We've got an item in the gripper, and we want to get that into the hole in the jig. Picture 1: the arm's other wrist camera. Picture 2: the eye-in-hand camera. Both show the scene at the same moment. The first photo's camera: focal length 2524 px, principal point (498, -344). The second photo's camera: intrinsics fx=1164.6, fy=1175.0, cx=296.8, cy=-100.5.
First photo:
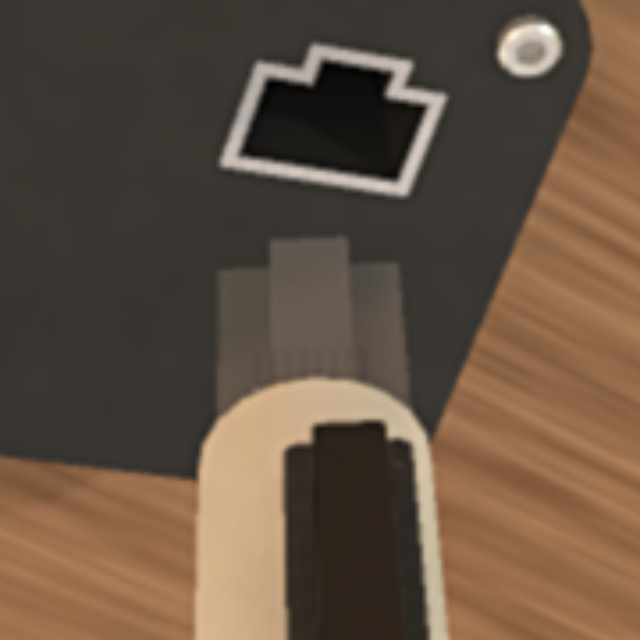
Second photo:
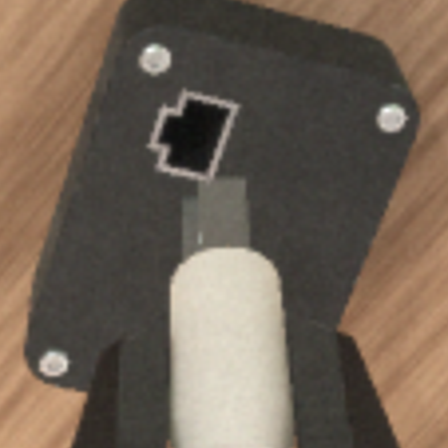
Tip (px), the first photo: (309, 304)
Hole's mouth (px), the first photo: (333, 130)
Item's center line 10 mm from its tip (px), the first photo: (313, 408)
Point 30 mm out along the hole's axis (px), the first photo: (397, 434)
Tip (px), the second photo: (221, 210)
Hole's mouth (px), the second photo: (197, 136)
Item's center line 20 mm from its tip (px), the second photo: (226, 314)
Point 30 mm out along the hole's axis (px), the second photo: (208, 257)
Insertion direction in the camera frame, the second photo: [-0.13, -0.33, 0.94]
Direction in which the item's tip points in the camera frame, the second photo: [-0.09, -0.42, 0.90]
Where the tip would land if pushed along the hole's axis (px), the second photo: (215, 155)
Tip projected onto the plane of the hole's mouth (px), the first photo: (284, 165)
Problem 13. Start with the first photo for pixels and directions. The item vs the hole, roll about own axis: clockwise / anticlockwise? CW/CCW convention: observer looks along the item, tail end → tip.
Anticlockwise
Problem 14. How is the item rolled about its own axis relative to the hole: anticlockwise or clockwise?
Anticlockwise
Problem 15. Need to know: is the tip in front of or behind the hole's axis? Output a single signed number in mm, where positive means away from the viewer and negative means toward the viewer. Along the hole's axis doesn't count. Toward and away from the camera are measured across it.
2
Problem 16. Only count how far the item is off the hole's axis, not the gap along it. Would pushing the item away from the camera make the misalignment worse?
Yes
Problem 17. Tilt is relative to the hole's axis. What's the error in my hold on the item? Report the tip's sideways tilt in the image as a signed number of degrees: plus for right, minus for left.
5.2°
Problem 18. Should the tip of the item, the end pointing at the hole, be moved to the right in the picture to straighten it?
No
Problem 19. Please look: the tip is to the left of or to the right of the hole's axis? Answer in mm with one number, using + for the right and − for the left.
-4
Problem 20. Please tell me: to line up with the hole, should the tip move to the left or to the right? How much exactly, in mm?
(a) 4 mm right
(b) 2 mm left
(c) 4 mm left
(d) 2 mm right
a
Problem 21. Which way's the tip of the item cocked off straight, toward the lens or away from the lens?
Away
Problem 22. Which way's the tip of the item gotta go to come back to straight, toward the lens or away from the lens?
Toward
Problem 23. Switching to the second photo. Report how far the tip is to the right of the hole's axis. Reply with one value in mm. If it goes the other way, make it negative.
2
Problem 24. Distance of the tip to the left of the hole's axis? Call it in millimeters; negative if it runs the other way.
-2
